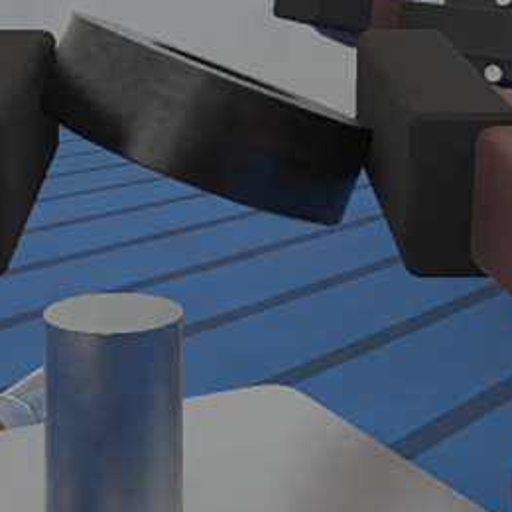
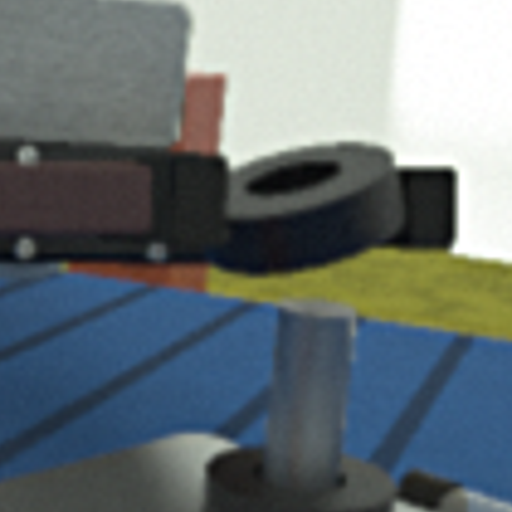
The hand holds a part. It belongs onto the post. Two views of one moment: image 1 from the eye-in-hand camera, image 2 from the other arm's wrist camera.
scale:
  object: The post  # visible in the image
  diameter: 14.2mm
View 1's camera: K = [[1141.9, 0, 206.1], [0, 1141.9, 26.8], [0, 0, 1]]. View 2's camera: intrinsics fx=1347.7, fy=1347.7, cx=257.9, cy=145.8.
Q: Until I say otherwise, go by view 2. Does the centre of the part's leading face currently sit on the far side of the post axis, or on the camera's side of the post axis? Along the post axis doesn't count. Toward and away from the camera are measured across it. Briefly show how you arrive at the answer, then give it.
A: View 2: bottom at [306, 234], post at [318, 307]
View 1: bottom at [188, 161], post at [113, 311]
Let g be the gap along the axis, d the offset away from view 2's camera, and s the offset to the right in view 2
s ≈ -3.3 mm
In view 2 it looks 12.1 mm out along the axis: 0.98 g + 0.2 d = 12.1
In view 1 it looks 8.1 mm across the axis (right is positive): -0.55 d - 0.84 s = 8.1
Solving: g = 14.3 mm, d = -9.7 mm
Answer: camera's side
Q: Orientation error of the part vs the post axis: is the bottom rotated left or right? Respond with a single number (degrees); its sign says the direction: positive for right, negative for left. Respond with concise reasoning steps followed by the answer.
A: Bottom at [306, 234]
10 mm back along its center line: [293, 180]
If it were straight, that would be at [312, 177]
The difference has a component of 18.0 px left
At about 5.87 px/mm, that's 18.0 / 5.87 = 3.1 mm
Its top leans asin(3.1 / 10) = 18° that way, so its bottom points right
Answer: 18
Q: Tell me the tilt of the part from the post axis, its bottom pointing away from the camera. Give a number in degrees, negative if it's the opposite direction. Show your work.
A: If it were straight, the part would be seen about 81° from end-on
It's seen about 70° from end-on
Its top leans 81 - 70 = 11° towards the camera, so its bottom points away from the camera
Answer: 11
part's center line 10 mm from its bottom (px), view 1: [222, 74]
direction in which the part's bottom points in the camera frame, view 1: [-0.37, 0.93, 0.01]
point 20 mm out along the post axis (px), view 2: [329, 197]
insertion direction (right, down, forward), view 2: [-0.10, 0.99, 0.09]
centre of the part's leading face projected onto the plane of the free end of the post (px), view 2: [298, 316]
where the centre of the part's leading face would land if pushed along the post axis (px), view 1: [188, 293]
